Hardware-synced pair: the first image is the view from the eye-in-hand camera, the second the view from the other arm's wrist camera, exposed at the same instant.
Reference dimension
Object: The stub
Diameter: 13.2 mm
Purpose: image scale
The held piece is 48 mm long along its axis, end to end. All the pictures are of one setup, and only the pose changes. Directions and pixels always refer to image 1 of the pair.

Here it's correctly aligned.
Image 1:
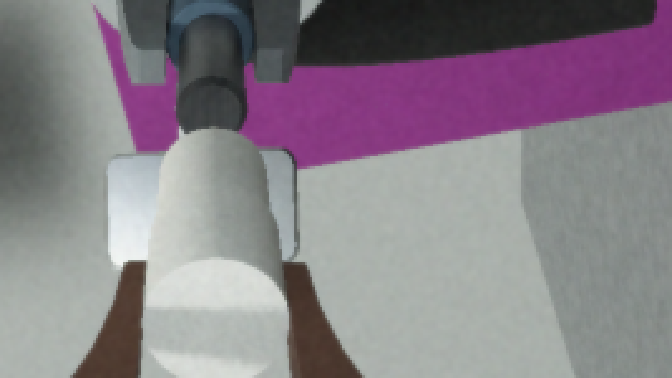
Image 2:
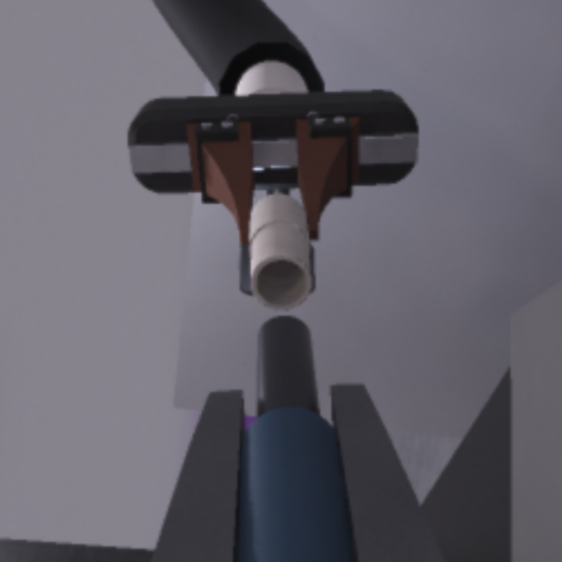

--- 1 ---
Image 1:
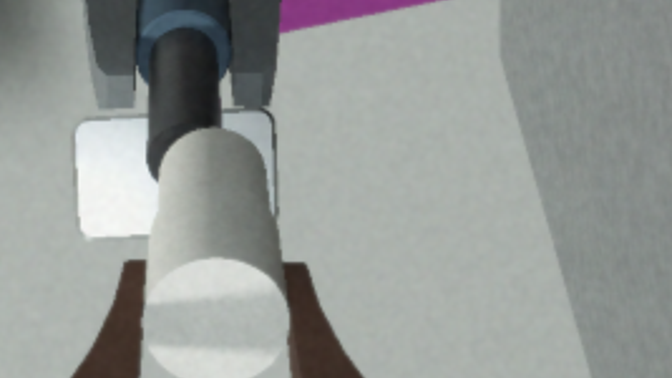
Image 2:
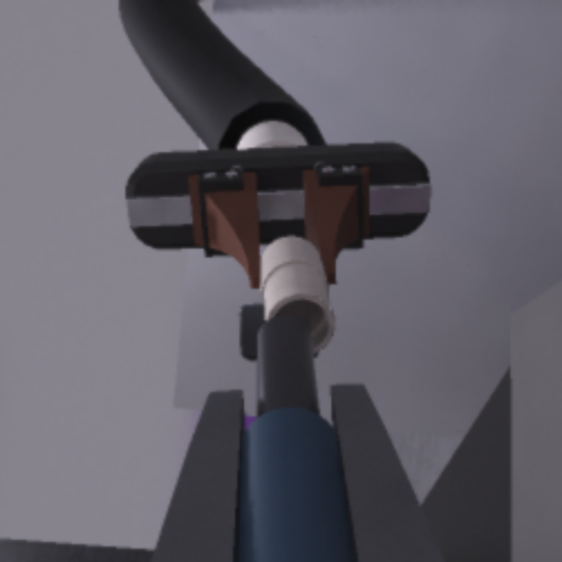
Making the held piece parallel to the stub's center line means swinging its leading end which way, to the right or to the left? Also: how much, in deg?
Left, 1°
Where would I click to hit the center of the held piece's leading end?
[212, 177]

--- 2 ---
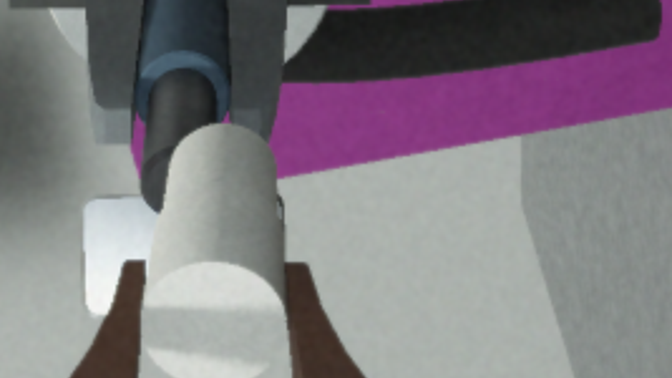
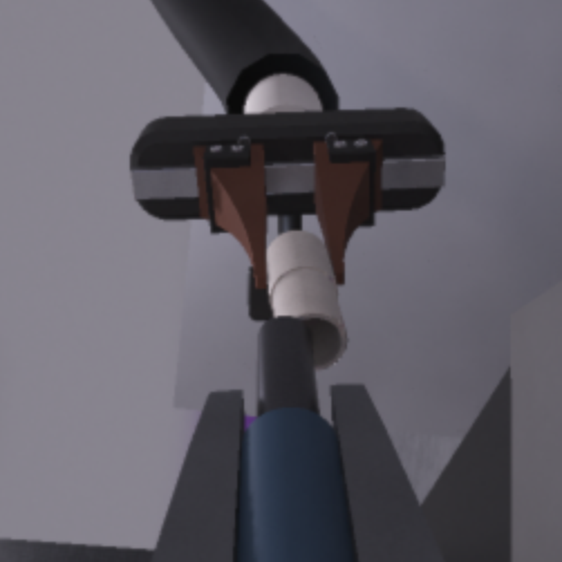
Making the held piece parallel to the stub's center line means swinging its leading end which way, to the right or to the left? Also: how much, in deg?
Left, 2°
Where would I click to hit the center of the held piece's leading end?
[222, 172]

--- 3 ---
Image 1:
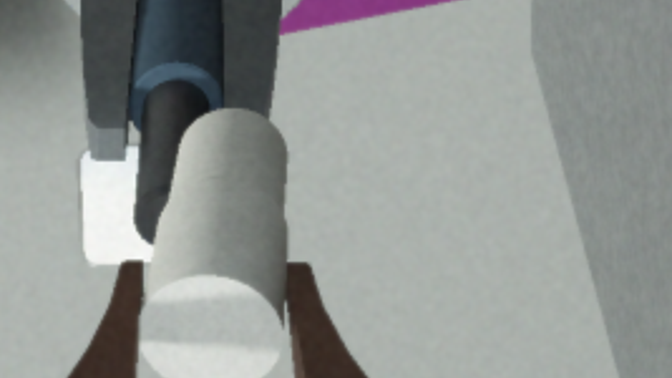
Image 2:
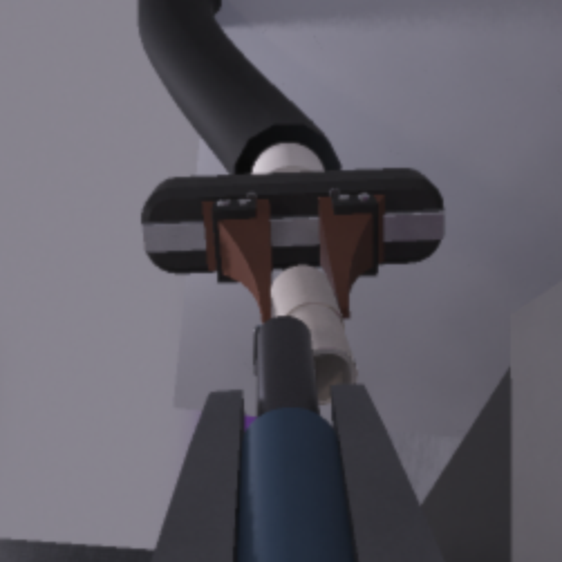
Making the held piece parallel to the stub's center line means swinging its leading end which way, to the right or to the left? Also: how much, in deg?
Left, 5°
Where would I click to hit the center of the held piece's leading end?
[233, 156]

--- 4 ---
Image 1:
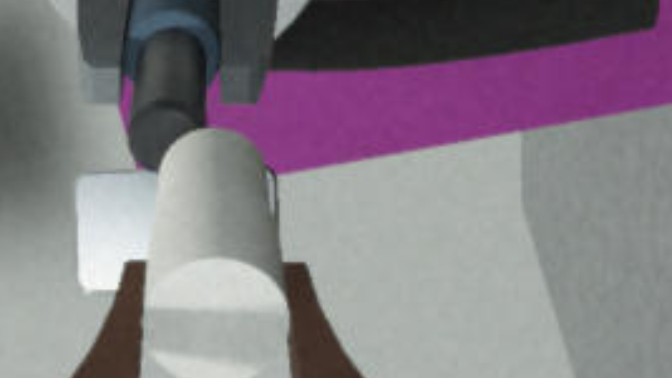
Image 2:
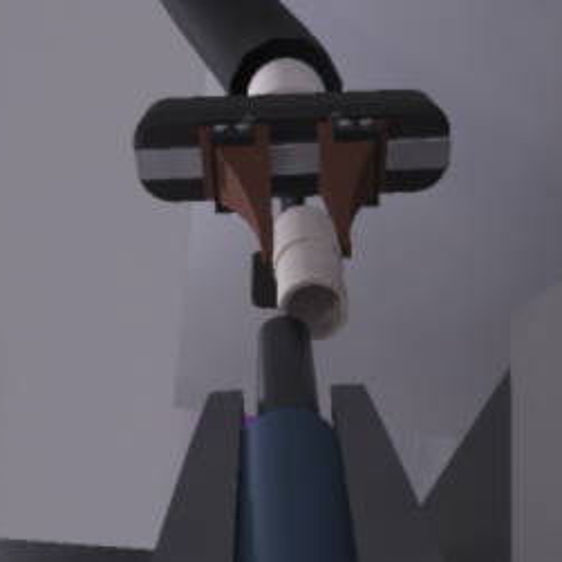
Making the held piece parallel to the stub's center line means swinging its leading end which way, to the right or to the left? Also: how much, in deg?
0°
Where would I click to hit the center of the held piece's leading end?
[212, 177]
